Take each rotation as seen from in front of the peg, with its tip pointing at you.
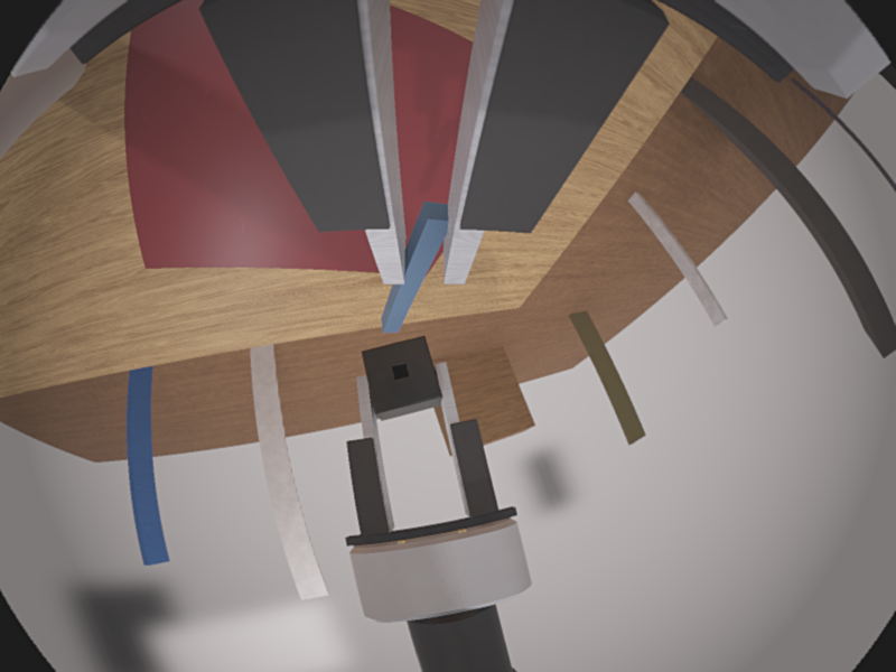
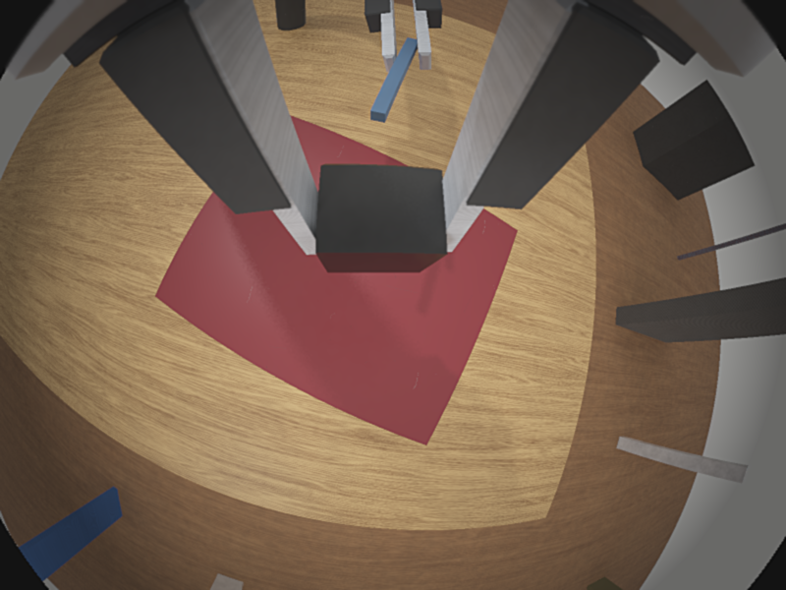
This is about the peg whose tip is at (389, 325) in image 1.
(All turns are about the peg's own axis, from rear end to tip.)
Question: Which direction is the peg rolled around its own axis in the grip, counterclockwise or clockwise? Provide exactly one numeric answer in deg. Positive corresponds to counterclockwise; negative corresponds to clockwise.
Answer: -10.1
